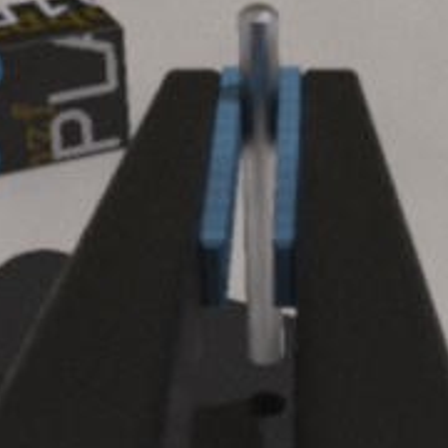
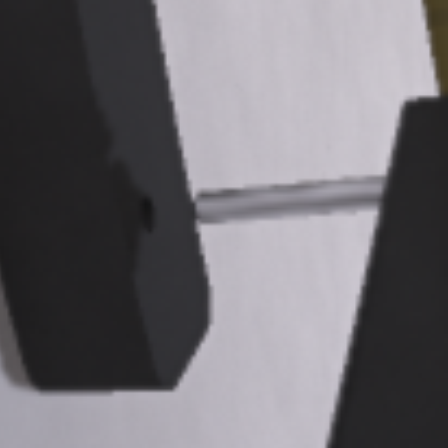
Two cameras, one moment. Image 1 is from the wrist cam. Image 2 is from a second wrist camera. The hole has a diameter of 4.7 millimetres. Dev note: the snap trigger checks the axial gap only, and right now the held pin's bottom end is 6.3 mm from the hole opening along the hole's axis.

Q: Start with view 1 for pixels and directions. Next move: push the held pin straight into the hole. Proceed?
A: Yes. It's lined up and straight, so guide it straight in.
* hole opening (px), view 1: (266, 404)
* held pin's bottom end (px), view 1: (265, 358)
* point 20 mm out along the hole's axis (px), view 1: (263, 256)
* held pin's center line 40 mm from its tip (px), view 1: (258, 31)
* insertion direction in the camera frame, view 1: [0.00, 0.88, 0.47]
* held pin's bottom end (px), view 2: (196, 208)
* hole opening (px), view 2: (148, 213)
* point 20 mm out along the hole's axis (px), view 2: (304, 201)
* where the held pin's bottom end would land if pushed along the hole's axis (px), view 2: (148, 212)
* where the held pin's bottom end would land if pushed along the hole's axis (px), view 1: (266, 402)
